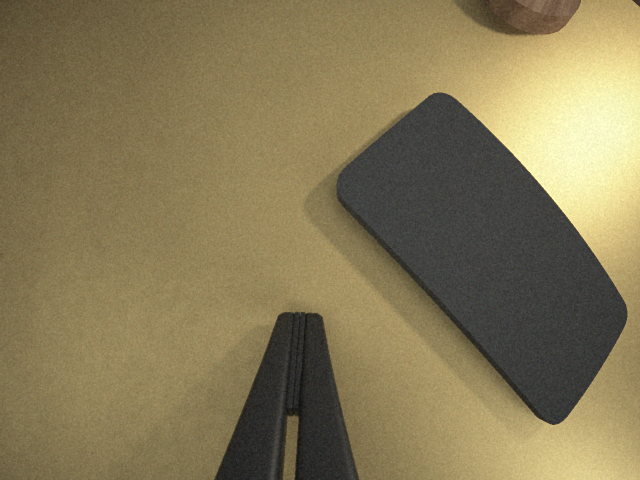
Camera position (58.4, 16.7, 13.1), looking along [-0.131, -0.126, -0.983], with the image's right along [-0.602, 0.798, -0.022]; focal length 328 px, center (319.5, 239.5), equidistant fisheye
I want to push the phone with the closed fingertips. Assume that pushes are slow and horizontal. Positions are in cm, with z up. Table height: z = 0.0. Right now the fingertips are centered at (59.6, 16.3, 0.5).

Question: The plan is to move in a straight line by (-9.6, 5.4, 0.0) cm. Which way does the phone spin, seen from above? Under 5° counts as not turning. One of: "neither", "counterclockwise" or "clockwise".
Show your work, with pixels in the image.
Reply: The push goes from (300, 317) to (524, 207).
In the image, it goes mostly right.
The center of mass is at (511, 260).
The push's line passes above the center of mass.
Pushing right, above the center of mass, turns it clockwise.
Answer: clockwise
